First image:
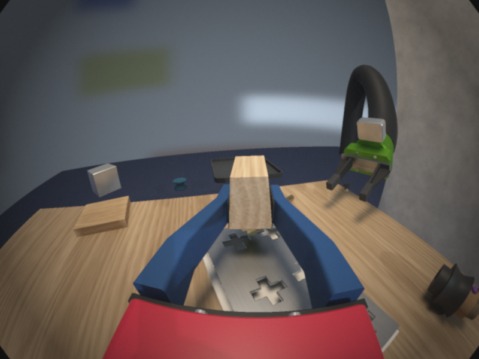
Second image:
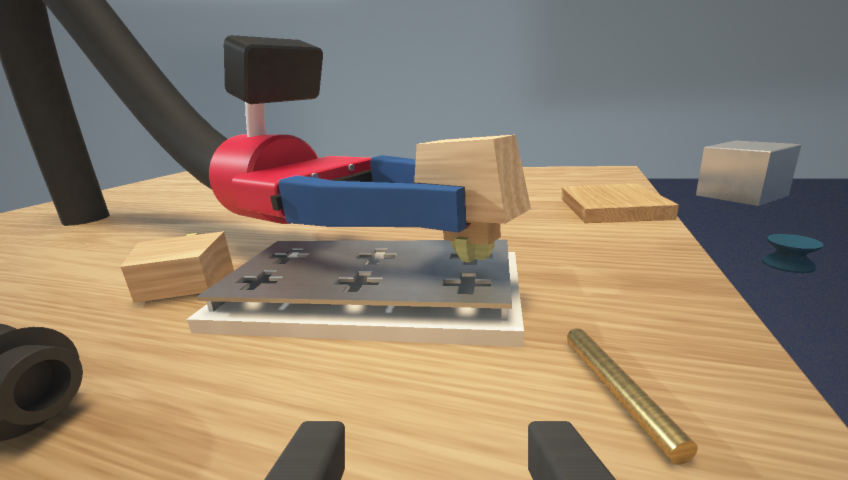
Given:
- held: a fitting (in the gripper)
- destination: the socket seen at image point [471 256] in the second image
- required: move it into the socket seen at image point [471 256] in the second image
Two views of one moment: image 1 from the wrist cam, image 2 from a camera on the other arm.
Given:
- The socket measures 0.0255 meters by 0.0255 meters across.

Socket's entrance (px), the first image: [236, 240]
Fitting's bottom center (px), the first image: [251, 229]
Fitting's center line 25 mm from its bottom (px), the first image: [250, 208]
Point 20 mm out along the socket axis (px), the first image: [235, 223]
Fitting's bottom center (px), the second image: [473, 257]
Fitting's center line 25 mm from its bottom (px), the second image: [470, 215]
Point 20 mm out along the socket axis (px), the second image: [470, 225]
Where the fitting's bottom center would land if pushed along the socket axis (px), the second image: [473, 267]
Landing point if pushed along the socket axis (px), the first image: [251, 234]
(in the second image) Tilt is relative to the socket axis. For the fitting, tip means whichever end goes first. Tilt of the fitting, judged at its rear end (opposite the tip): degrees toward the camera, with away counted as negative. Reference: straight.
-4°
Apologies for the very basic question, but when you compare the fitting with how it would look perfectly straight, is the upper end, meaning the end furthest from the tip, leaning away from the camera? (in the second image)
Yes
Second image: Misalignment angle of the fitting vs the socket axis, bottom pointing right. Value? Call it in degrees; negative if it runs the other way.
2
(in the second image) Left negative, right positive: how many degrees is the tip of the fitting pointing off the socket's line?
2°
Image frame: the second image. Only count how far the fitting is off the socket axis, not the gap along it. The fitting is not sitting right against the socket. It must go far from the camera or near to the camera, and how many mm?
Far from the camera, by 16.9 mm.
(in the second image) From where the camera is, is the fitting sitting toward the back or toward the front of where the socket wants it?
front
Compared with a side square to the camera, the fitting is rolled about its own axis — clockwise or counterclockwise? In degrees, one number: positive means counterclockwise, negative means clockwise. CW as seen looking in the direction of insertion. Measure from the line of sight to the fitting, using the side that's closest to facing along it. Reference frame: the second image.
-31
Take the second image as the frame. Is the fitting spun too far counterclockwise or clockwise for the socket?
Clockwise
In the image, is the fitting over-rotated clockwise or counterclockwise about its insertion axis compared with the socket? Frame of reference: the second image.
clockwise
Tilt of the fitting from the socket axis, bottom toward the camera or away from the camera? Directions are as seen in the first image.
Away
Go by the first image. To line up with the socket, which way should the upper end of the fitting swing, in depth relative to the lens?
Away from the lens
